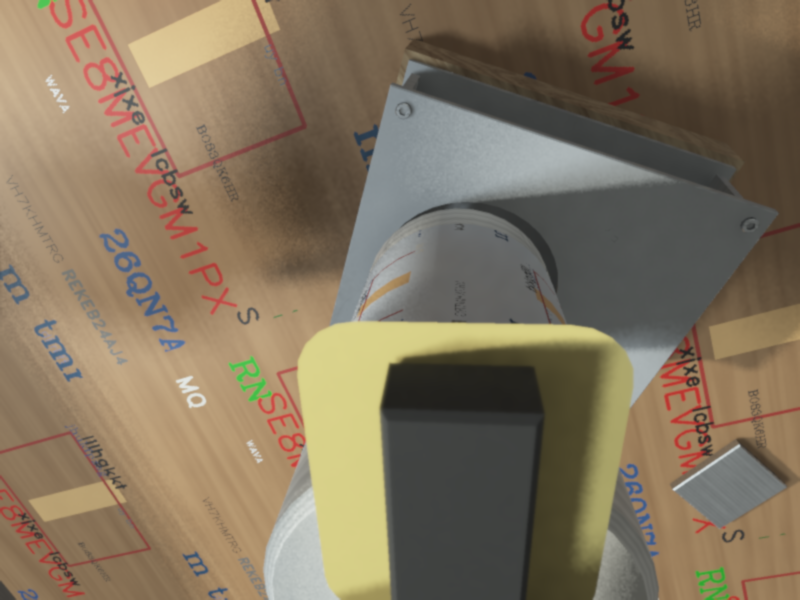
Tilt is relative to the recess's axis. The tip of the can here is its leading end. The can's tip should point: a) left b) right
b

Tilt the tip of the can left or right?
Right

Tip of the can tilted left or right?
Left

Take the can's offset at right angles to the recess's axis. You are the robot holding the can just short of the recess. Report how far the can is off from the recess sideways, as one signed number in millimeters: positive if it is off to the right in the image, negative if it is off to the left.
-2.6 mm

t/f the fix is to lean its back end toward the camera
false

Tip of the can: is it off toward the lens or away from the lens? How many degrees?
Away from the lens, 8.0°

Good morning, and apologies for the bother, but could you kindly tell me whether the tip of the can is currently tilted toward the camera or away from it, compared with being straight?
Away
